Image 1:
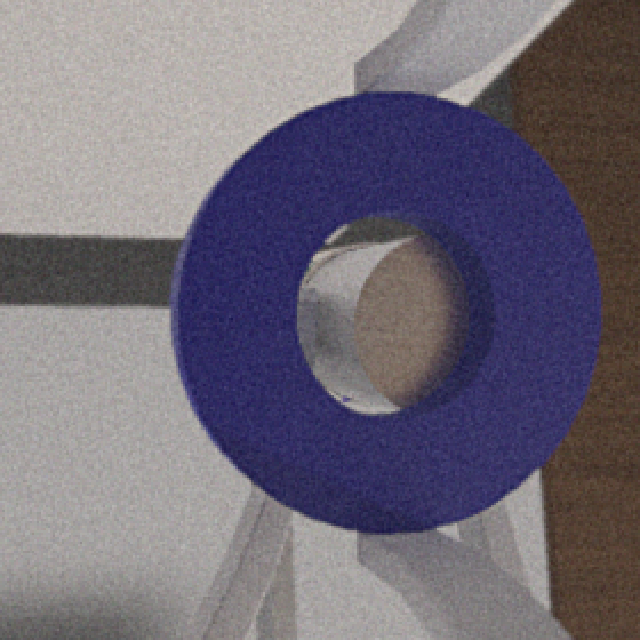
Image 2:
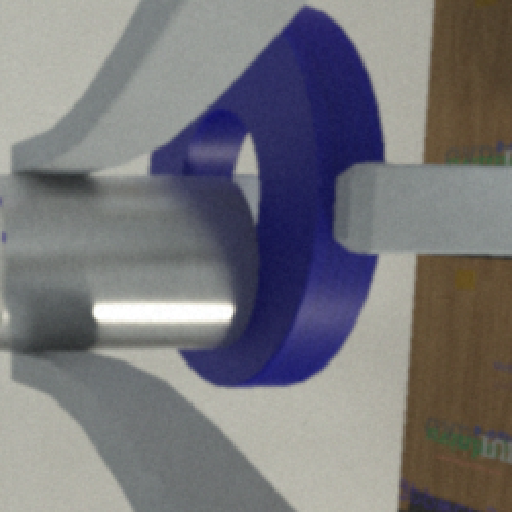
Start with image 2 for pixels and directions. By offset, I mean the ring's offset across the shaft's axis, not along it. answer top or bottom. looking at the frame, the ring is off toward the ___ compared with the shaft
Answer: top
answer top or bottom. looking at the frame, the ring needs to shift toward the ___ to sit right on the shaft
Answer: bottom
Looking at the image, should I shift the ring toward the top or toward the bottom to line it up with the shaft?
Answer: Shift it toward the bottom of the image.
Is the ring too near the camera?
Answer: No
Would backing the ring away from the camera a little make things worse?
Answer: Yes
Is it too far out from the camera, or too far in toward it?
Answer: Too far out from the camera, 1 mm.
